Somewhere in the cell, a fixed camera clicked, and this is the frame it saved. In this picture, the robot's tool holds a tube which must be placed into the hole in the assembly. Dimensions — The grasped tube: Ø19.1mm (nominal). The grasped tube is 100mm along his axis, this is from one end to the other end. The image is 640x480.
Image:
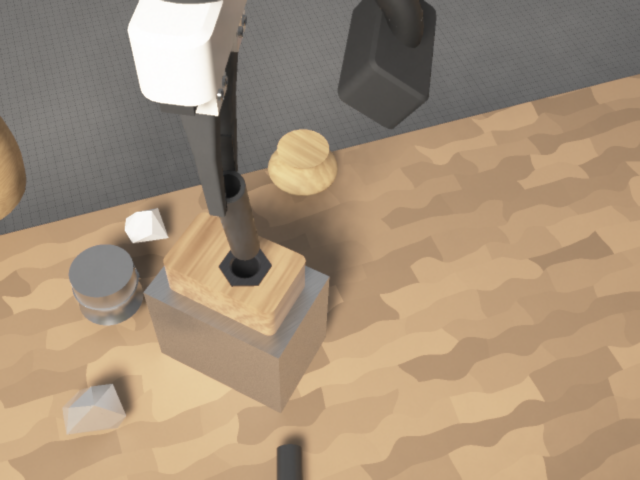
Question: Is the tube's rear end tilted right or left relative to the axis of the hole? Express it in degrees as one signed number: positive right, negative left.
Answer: -4
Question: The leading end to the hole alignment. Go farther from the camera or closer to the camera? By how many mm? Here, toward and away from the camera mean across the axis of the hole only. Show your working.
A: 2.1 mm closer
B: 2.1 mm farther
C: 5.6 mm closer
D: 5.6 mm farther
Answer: Leading end at [245, 246], hole at [245, 265]
Gap along the axis ≈ 30.5 mm
Pushed straight in, it lands at [247, 272]
Its miss has a component of 6.8 px closer to the camera
Scale that way ≈ 1.22 px/mm
Offset = 6.8 / 1.22 = 5.6 mm
So: D
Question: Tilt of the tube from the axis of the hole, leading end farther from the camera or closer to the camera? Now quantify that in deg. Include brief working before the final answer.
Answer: Leading end at [245, 246]
50 mm back along its center line: [237, 219]
If it were straight, that would be at [240, 198]
The difference has a component of 18.7 px closer to the camera
At about 1.33 px/mm, that's 18.7 / 1.33 = 14.1 mm
Its rear end leans asin(14.1 / 50) = 16° that way, so its leading end points farther from the camera
So: Farther, 16°
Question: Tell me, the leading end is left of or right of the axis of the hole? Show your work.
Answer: Leading end at [245, 246], hole at [245, 265]
Gap along the axis ≈ 30.5 mm
Pushed straight in, it lands at [247, 272]
Its miss has a component of 1.7 px right
Scale that way ≈ 1.47 px/mm
Offset = 1.7 / 1.47 = 1.2 mm
So: Right
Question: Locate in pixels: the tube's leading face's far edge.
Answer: [243, 232]
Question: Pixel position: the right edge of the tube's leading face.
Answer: [259, 244]
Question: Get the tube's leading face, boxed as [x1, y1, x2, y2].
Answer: [230, 232, 259, 260]
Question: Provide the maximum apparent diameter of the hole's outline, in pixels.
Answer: 28 px
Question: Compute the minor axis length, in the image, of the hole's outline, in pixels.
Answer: 23 px
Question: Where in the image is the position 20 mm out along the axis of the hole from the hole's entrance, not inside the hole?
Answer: [243, 248]
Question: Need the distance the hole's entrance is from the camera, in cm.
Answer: 54.3 cm
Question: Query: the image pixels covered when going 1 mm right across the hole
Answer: 1.5
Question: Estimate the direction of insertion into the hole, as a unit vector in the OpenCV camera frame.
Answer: [-0.02, 0.58, 0.81]
